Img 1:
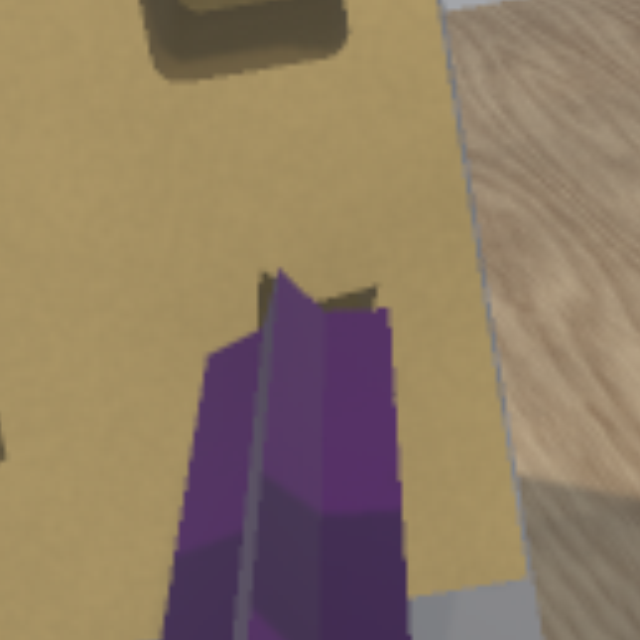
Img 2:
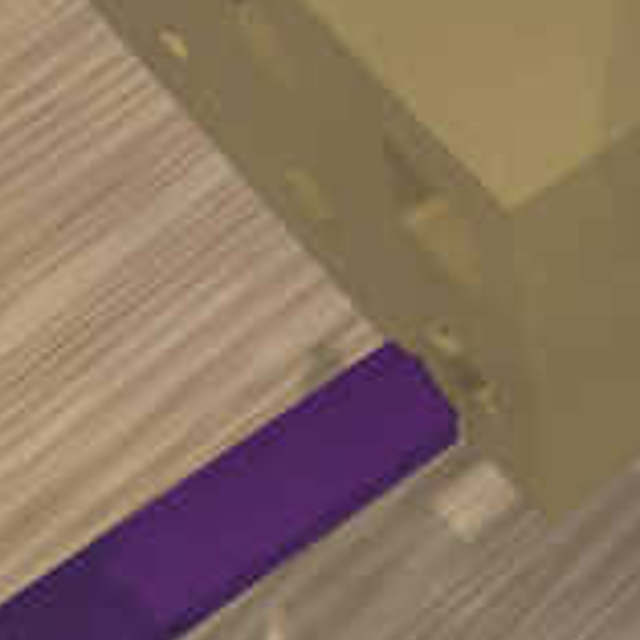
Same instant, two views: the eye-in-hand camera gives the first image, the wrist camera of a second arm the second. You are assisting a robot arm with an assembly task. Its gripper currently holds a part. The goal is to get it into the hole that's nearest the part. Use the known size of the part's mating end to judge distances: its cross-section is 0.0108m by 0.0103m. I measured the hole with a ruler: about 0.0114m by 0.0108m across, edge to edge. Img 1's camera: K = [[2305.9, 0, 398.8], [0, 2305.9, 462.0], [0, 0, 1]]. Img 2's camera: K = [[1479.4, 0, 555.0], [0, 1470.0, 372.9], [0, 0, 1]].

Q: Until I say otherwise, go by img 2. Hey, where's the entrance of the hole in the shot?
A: (463, 369)

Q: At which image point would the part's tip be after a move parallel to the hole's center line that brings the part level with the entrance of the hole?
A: (463, 364)

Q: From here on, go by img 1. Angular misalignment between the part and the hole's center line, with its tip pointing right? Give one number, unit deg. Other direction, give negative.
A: 0.9

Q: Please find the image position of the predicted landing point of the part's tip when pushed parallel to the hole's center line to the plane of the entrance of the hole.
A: (306, 340)

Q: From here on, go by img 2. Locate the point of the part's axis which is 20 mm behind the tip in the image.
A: (237, 521)

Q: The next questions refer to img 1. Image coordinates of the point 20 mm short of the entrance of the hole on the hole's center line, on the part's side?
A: (309, 469)

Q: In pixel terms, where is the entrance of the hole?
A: (308, 355)

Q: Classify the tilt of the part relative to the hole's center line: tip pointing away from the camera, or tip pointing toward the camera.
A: Toward

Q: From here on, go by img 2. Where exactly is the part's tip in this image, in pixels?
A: (431, 386)

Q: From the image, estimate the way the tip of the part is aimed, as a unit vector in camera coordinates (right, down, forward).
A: [0.79, -0.56, 0.23]

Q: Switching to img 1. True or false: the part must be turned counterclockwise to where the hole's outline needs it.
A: True

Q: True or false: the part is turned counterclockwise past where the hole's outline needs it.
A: False

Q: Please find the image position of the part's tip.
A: (306, 358)

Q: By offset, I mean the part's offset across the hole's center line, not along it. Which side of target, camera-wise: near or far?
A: Near.

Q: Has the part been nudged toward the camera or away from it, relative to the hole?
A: Toward it

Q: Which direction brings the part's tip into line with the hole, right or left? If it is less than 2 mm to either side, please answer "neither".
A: neither

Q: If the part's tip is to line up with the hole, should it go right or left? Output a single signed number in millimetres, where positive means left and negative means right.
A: -0.1
